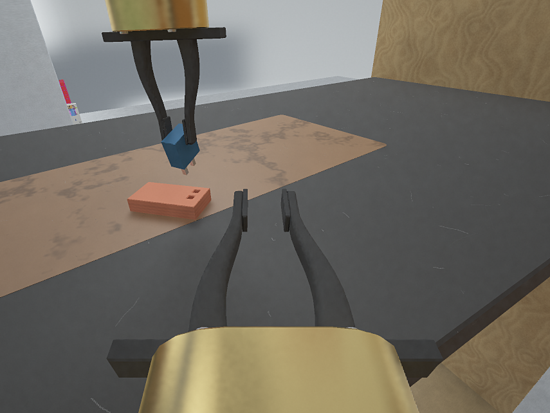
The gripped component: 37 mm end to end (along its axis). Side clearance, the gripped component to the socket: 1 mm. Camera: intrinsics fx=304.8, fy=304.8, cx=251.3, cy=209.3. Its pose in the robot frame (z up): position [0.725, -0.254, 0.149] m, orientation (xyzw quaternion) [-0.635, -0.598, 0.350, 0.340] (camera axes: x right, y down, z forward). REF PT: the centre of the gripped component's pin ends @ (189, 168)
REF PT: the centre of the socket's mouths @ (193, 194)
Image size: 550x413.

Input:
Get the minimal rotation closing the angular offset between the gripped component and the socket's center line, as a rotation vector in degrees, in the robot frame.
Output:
[-5, -18, 0]
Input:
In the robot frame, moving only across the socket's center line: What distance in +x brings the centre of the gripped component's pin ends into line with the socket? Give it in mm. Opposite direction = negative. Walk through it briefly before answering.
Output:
Move right ≈ -0.2 mm, along [-0.19, 0.98, 0.00]
Move away from the camera ≈ 8.9 mm, along [-0.98, -0.19, 0.00]
x: -0.2 × -0.19 + 8.9 × -0.98 = -8.7 mm
=> -8.7
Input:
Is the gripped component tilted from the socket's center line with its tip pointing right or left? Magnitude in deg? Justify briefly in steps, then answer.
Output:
Tip at (189, 168)
30 mm back along its center line: (179, 140)
If it were straight, that would be at (184, 135)
The difference has a component of 5.6 px left
At about 1.27 px/mm, that's 5.6 / 1.27 = 4.4 mm
Its tail end leans asin(4.4 / 30) = 8° that way, so its tip points right
=> right, 8°
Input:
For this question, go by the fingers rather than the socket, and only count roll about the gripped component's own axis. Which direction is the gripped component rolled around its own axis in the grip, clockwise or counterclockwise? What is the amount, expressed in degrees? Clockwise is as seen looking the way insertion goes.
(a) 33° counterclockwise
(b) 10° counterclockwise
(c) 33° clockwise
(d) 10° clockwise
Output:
d
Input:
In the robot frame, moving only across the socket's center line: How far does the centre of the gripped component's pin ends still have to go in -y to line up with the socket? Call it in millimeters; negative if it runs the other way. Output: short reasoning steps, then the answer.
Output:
Move right ≈ -0.2 mm, along [-0.19, 0.98, 0.00]
Move away from the camera ≈ 8.9 mm, along [-0.98, -0.19, 0.00]
y: -0.2 × 0.98 + 8.9 × -0.19 = -1.9 mm
=> 1.9
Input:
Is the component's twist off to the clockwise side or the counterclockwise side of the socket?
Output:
clockwise
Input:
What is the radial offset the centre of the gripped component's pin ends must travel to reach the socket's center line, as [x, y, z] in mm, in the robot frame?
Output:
[-8.7, -1.9, 0.0]
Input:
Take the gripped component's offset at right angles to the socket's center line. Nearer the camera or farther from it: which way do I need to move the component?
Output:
Farther from it.
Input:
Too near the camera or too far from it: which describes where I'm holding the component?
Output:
Too near the camera.
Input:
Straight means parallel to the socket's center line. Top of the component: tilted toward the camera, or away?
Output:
Toward
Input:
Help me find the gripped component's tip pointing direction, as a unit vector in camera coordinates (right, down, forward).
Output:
[0.12, 0.64, 0.76]
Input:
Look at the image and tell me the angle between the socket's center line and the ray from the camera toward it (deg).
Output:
62°
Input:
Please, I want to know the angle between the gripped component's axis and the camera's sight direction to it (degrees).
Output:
51°
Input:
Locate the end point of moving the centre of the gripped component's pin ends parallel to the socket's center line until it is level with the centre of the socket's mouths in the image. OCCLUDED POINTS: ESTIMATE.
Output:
(194, 198)
